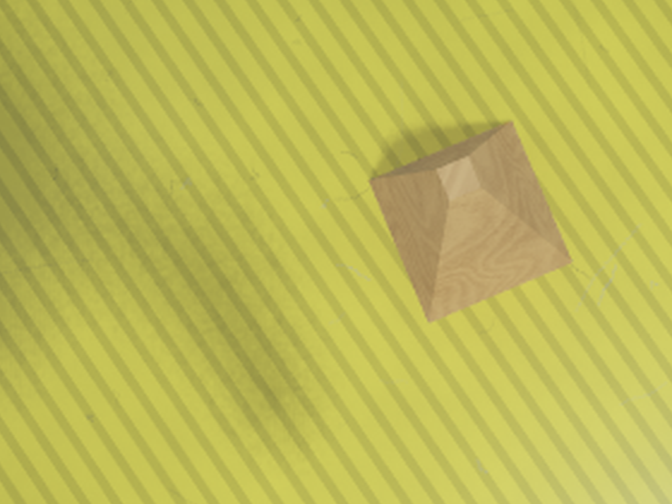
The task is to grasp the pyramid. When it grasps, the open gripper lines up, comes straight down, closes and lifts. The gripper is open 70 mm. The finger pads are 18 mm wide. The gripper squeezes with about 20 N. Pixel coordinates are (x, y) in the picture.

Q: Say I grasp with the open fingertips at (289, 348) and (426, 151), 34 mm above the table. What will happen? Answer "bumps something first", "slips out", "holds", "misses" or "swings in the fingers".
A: bumps something first
